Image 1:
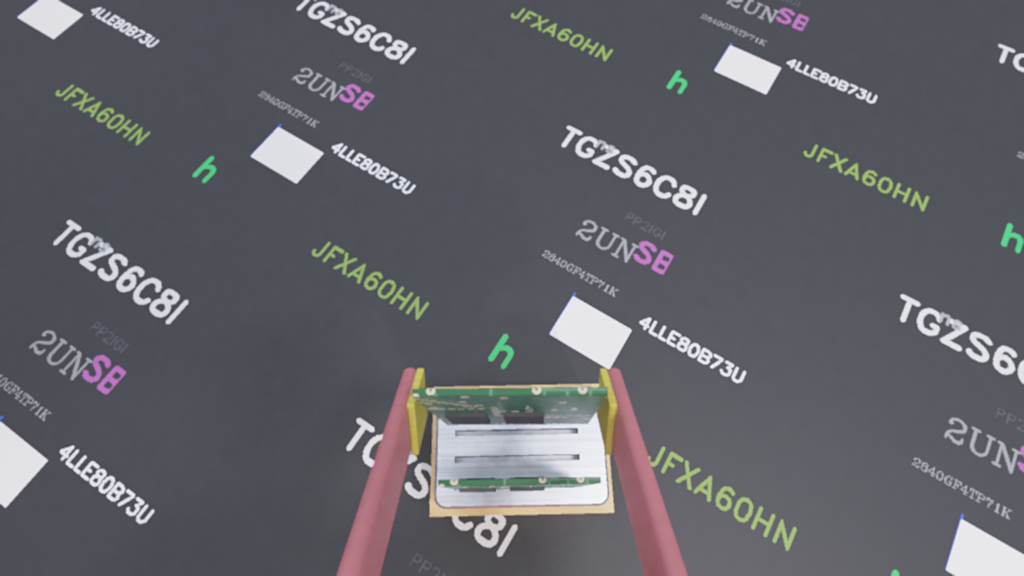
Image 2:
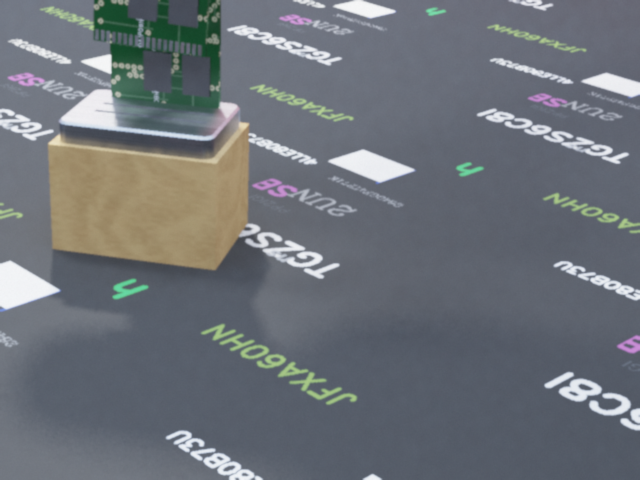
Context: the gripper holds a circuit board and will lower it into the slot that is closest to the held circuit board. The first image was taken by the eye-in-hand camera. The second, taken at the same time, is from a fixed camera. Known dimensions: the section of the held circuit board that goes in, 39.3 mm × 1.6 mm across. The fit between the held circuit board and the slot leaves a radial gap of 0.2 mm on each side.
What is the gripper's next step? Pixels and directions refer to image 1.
Swing the circuit board's rear end 3° right, pivoting on its bottom. Then slide it straight in.
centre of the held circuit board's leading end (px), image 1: [517, 422]
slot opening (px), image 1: [516, 431]
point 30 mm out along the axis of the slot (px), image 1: [517, 418]
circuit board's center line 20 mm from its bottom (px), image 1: [514, 411]
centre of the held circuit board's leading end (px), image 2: [149, 48]
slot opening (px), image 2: [150, 116]
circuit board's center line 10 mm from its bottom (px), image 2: [150, 19]
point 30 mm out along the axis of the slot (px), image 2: [149, 30]
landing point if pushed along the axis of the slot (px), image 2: [150, 116]
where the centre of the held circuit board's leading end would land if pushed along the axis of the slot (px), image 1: [516, 431]
